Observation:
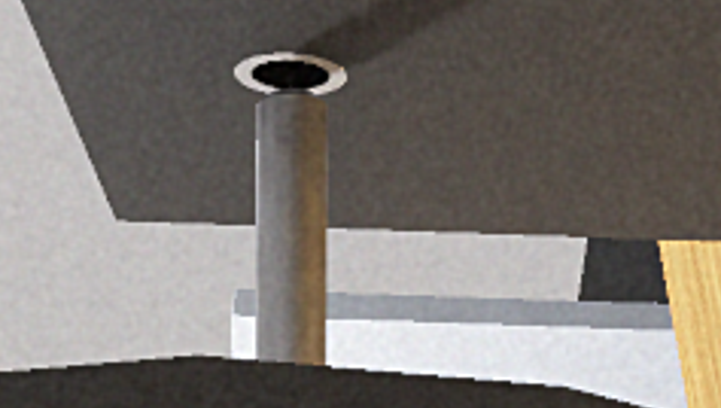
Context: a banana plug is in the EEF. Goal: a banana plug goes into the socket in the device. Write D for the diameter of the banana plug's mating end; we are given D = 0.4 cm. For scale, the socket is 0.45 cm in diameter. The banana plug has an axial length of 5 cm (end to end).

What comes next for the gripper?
Swing the banana plug's tail end 2.0 degrees to the left, pivoting on its leading end. Shift the banana plug 0.6 mm toward the viewer. Then push it straight in.

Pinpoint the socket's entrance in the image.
(290,74)

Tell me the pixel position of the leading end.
(291,96)

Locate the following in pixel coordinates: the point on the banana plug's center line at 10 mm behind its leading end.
(291,268)

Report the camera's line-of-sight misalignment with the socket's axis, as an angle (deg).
68.9

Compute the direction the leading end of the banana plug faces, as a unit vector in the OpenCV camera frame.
[0.00, -0.99, 0.13]

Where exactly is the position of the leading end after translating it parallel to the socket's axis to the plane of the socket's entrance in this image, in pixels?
(292,78)
